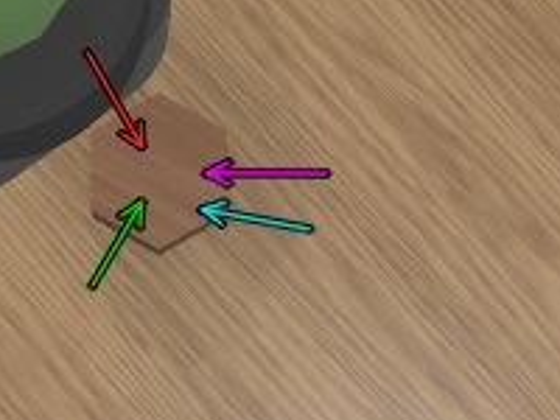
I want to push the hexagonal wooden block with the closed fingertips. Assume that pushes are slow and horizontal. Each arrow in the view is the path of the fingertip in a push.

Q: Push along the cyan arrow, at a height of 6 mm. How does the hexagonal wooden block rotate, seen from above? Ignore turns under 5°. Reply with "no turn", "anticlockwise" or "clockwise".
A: clockwise
